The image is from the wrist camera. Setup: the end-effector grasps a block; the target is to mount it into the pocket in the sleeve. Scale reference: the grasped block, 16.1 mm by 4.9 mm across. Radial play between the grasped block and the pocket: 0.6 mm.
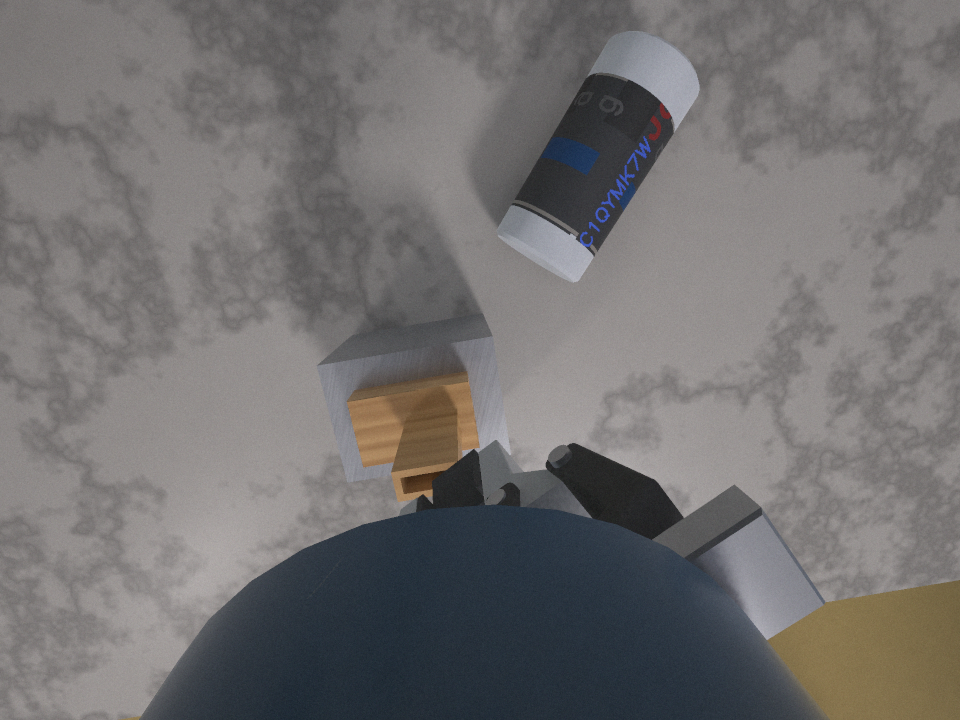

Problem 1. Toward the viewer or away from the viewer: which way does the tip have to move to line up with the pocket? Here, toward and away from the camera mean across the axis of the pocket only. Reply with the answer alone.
away
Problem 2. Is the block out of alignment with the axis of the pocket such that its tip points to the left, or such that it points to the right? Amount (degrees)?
left, 4 degrees
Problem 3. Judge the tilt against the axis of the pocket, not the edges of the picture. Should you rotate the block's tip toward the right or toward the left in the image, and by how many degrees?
Toward the right, 4°
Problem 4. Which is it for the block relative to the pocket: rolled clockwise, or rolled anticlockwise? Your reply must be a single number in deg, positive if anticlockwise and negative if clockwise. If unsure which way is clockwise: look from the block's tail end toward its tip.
+29
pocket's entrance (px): (427, 481)
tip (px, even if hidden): (457, 469)
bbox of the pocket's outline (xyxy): [400, 469, 455, 494]
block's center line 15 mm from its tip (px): (462, 496)
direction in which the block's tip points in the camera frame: [-0.13, -0.24, 0.96]
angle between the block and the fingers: 4 degrees
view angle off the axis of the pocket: 30 degrees
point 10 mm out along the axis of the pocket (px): (425, 498)
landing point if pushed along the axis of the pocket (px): (457, 452)
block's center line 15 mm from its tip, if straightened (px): (458, 496)
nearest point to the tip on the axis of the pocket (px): (425, 501)
